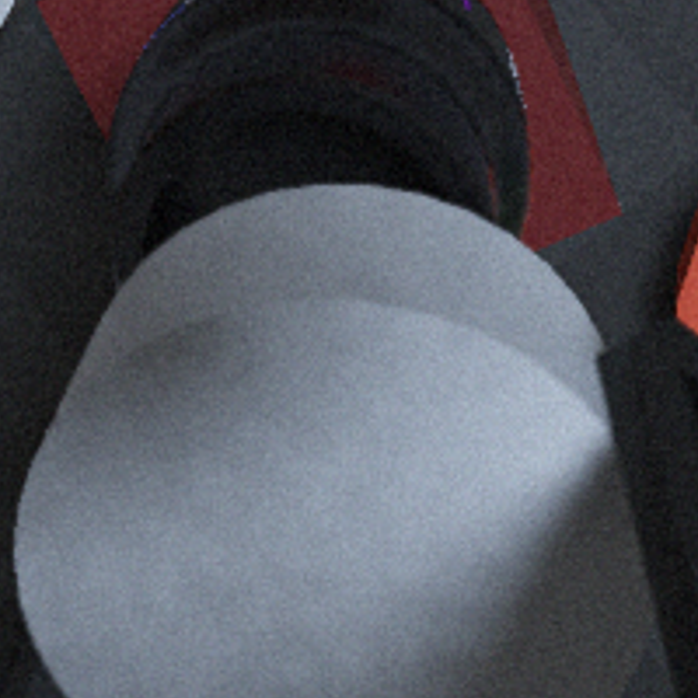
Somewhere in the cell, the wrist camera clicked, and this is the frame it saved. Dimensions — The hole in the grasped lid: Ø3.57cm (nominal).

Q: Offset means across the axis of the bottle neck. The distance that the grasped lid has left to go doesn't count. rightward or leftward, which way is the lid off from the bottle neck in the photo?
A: rightward
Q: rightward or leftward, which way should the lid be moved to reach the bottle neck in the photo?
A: leftward
